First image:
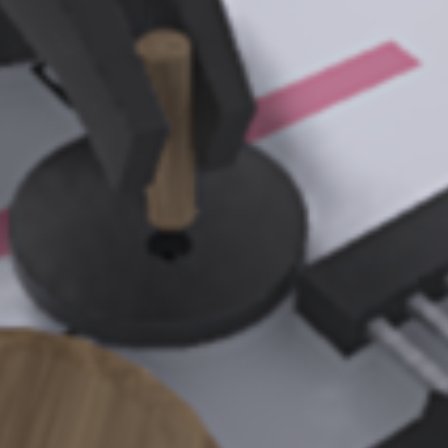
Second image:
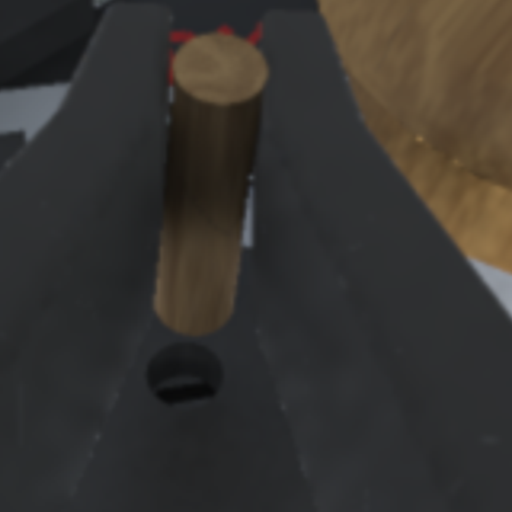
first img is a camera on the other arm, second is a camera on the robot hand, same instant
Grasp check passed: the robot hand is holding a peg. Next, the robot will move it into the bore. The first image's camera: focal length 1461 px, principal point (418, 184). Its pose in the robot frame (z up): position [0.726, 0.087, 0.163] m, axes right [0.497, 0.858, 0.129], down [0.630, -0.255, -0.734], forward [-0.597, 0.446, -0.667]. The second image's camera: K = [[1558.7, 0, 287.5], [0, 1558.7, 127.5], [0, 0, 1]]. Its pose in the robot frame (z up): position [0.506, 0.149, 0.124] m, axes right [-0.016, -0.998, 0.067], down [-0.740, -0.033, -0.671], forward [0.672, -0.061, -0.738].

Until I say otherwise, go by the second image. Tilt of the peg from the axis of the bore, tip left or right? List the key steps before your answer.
Tip at (193, 302)
30 mm back along its center line: (220, 68)
If it were straight, that would be at (203, 56)
The difference has a component of 17.3 px right
At about 13.95 px/mm, that's 17.3 / 13.95 = 1.2 mm
Its top leans asin(1.2 / 30) = 2° that way, so its tip points left
Answer: left
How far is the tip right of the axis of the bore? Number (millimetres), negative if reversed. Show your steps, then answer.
Tip at (193, 302), bore at (185, 374)
Gap along the axis ≈ 8.4 mm
Pushed straight in, it lands at (191, 357)
Its miss has a component of 6.1 px right
Scale that way ≈ 11.16 px/mm
Offset = 6.1 / 11.16 = 0.5 mm
Answer: 0.5
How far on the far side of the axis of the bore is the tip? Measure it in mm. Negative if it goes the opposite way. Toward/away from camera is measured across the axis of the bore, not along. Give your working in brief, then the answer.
The second image: tip at (193, 302), bore at (185, 374)
The first image: tip at (171, 212), bore at (169, 244)
Let g be the gap along the axis, d the offset away from the second image's camera, and s the offset to the right in the second image
s ≈ 0.5 mm
In the second image it looks 6.2 mm out along the axis: 0.55 g + 0.84 d = 6.2
In the first image it looks 4.6 mm out along the axis: 0.71 g - 0.65 d - 0.28 s = 4.6
Solving: g = 8.4 mm, d = 1.9 mm
Answer: 1.9
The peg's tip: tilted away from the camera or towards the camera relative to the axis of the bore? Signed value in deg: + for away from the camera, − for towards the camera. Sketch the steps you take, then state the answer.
Tip at (193, 302)
30 mm back along its center line: (220, 68)
If it were straight, that would be at (203, 56)
The difference has a component of 10.6 px towards the camera
At about 9.92 px/mm, that's 10.6 / 9.92 = 1.1 mm
Its top leans asin(1.1 / 30) = 2° that way, so its tip points away from the camera
Answer: 2
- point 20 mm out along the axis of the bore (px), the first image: (171, 144)
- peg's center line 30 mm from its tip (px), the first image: (163, 46)
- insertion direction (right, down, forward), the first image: [-0.13, 0.73, 0.67]
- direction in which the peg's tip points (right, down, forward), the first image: [-0.08, 0.74, 0.66]
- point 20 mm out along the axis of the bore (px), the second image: (189, 235)
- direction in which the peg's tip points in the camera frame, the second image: [-0.11, 0.64, 0.76]
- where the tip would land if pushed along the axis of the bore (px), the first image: (171, 253)
